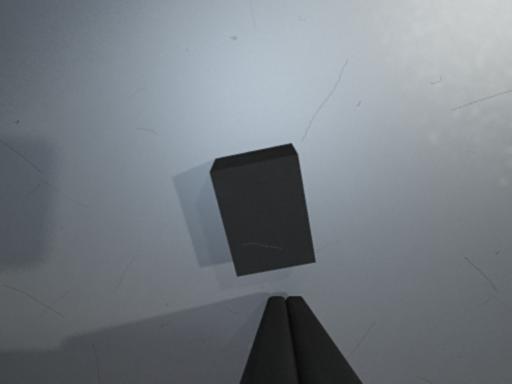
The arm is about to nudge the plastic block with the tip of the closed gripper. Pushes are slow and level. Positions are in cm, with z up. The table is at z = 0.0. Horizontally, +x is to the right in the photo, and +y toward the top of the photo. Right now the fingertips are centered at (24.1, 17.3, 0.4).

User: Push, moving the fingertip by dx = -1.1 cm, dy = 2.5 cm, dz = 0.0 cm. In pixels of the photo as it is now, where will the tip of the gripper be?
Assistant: (252, 245)

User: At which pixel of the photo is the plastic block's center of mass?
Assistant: (264, 209)

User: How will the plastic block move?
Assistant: It slides, and turns clockwise by about 15° (seen from above).
